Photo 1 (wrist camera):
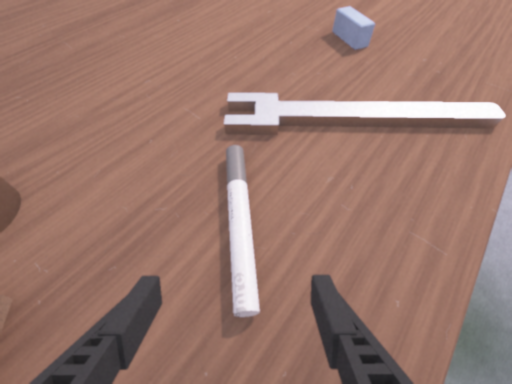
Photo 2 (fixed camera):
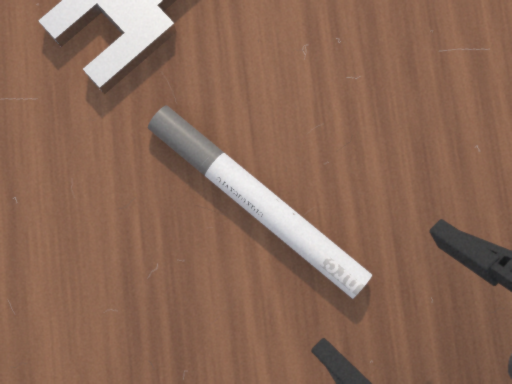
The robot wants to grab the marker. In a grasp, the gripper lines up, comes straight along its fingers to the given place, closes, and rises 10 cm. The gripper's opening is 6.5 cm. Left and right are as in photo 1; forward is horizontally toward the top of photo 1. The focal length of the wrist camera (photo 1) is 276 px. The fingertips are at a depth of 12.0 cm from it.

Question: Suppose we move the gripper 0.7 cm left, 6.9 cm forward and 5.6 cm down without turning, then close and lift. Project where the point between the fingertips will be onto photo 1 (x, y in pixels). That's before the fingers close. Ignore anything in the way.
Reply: (236, 218)

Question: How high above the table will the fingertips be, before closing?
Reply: 1.2 cm

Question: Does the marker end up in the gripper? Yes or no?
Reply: Yes

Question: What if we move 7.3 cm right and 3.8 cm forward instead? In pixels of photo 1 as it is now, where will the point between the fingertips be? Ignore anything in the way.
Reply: (381, 214)

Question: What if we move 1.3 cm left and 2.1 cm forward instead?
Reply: (211, 245)
